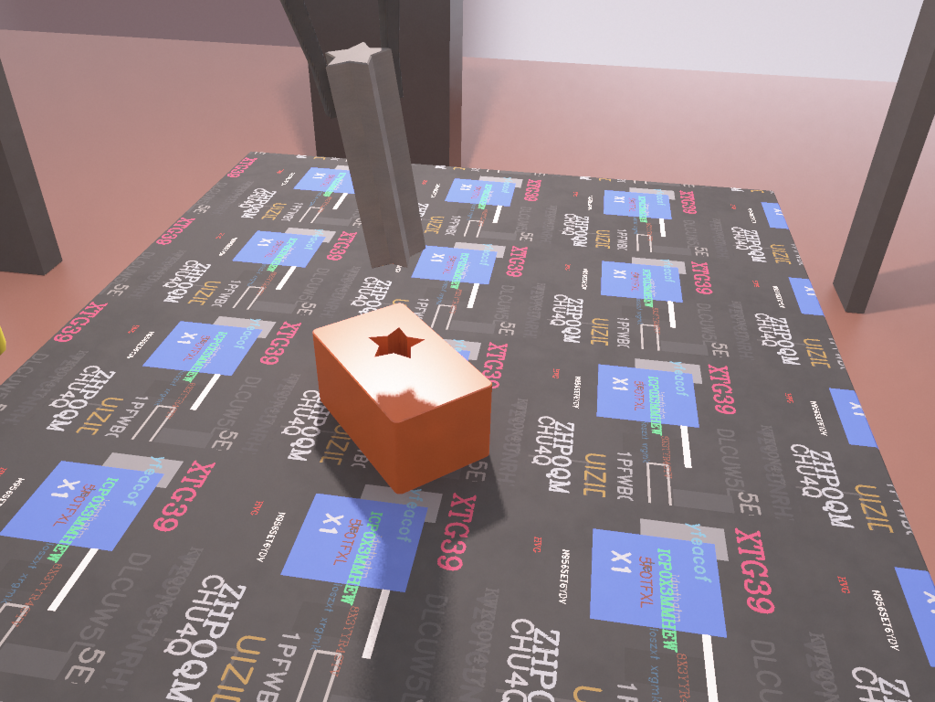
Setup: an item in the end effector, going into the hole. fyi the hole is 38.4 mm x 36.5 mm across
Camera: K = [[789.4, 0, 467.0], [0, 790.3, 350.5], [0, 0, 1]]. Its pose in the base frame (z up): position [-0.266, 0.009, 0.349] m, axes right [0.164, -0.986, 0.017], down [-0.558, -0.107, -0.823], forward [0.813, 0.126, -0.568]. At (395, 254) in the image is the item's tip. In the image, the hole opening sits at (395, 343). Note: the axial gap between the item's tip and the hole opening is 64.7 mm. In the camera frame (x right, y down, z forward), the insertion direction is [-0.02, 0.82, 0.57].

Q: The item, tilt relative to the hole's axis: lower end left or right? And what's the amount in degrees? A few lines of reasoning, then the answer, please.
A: Lower end at (395, 254)
50 mm back along its center line: (380, 181)
If it were straight, that would be at (392, 177)
The difference has a component of 12.2 px left
At about 1.75 px/mm, that's 12.2 / 1.75 = 7.0 mm
Its tail end leans asin(7.0 / 50) = 8° that way, so its lower end points right
=> Right, 8 degrees

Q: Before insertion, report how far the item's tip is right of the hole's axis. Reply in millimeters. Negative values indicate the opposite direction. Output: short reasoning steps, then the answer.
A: Lower end at (395, 254), hole at (395, 343)
Gap along the axis ≈ 64.7 mm
Pushed straight in, it lands at (398, 342)
Its miss has a component of 3.4 px right
Scale that way ≈ 1.53 px/mm
Offset = 3.4 / 1.53 = 2.2 mm
=> 2.2

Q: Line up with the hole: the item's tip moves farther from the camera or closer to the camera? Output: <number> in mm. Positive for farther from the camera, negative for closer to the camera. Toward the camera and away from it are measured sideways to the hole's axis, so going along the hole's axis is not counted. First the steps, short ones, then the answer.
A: Lower end at (395, 254), hole at (395, 343)
Gap along the axis ≈ 64.7 mm
Pushed straight in, it lands at (398, 342)
Its miss has a component of 1.0 px farther from the camera
Scale that way ≈ 0.85 px/mm
Offset = 1.0 / 0.85 = 1.2 mm
=> -1.2

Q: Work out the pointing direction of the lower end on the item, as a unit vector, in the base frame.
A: [0.10, -0.12, -0.99]

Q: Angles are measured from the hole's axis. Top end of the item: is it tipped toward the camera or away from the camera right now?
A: toward

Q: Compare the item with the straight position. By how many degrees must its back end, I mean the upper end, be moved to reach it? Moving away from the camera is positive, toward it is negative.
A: +4°

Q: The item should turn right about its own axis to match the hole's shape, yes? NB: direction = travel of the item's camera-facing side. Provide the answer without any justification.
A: Yes

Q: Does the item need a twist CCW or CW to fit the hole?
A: It needs a 7° twist CCW.

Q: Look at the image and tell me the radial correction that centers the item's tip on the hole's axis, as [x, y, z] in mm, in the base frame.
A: [-1.7, 1.9, 0.0]
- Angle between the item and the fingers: 0 degrees
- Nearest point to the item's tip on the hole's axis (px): (391, 255)
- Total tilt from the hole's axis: 9 degrees
